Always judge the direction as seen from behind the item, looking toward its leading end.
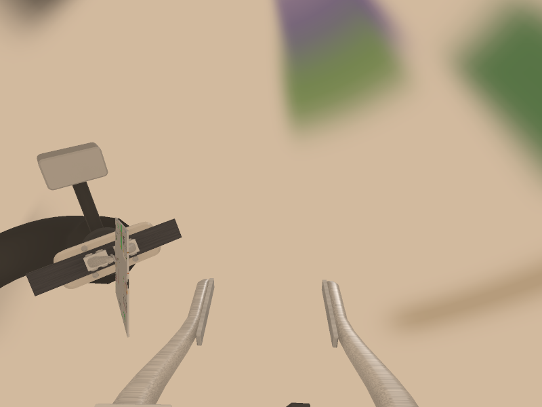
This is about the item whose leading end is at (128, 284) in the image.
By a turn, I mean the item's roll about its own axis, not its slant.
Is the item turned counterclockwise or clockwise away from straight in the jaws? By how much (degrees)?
19° counterclockwise
